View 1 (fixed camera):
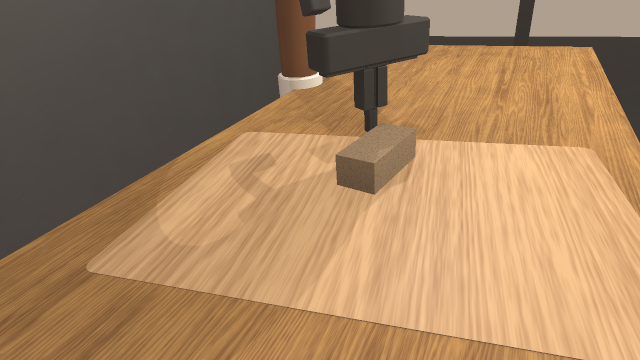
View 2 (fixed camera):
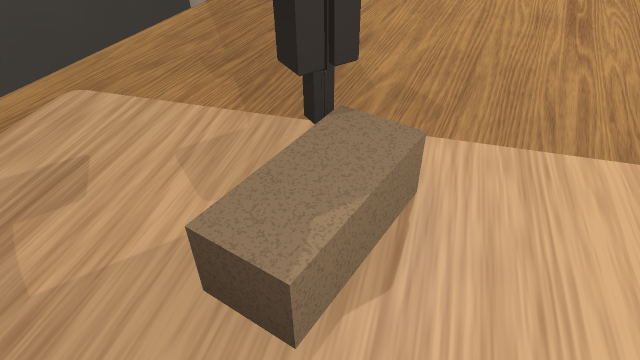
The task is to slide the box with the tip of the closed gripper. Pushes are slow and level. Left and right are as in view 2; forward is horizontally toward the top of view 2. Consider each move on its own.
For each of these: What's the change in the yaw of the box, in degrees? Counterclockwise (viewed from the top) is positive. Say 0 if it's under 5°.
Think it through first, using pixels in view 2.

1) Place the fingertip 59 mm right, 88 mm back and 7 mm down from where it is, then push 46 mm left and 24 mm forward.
Center of mass: (321, 205)
Path: (468, 248) to (349, 208)
Looking along the push, its line passes 8 mm right of the center of mass.
Pushing on the right turns it counterclockwise.
Answer: 12

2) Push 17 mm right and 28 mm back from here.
Center of mass: (321, 205)
Path: (319, 118) to (353, 147)
Looking along the push, its line passes 34 mm left of the center of mass.
Pushing on the left turns it clockwise.
Answer: -15

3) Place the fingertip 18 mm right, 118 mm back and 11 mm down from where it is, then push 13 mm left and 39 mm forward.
Center of mass: (321, 205)
Path: (370, 320) to (329, 239)
Looking along the push, its line passes 1 mm left of the center of mass.
The fingertip meets that side 37° from head-on, so it slides along it, and the force ends up left of the center of mass.
That turns it clockwise.
Answer: -16

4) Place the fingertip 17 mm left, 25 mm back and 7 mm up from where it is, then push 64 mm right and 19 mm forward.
Center of mass: (321, 205)
Path: (283, 133) to (407, 112)
Looking along the push, its line passes 47 mm left of the center of mass.
Pushing on the left turns it clockwise.
Answer: -14

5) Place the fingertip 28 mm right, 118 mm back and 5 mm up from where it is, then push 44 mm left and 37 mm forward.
Center of mass: (321, 205)
Path: (405, 290) to (277, 213)
Looking along the push, its line passes 21 mm left of the center of mass.
Pushing on the left turns it clockwise.
Answer: -32
